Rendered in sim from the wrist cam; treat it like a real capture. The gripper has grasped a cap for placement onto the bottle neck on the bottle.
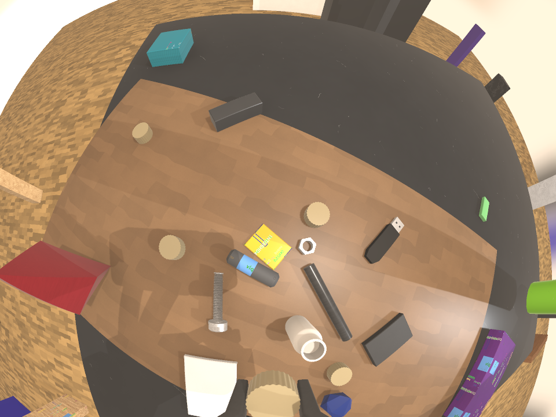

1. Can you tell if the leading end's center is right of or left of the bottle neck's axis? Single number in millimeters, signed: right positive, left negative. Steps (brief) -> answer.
Leading end at x=272, y=389, bottle neck at x=314, y=350
Gap along the axis ≈ 38.3 mm
Pushed straight on, it lands at x=267, y=355
Its miss has a component of 44.7 px left
Scale that way ≈ 1.72 px/mm
Offset = 44.7 / 1.72 = 26.0 mm
=> -26.0

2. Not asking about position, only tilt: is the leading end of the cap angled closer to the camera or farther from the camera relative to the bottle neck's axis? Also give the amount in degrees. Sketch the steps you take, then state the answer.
If it were straight, the cap would be seen about 33° from end-on
It's seen about 32° from end-on
Its rear end leans 33 - 32 = 1° closer to the camera, so its leading end points farther from the camera
=> farther, 1°

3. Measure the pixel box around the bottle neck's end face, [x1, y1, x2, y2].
[301, 339, 326, 361]

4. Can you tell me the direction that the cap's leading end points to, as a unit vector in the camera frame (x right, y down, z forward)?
[-0.04, 0.27, 0.96]

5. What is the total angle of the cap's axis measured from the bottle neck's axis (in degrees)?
3°
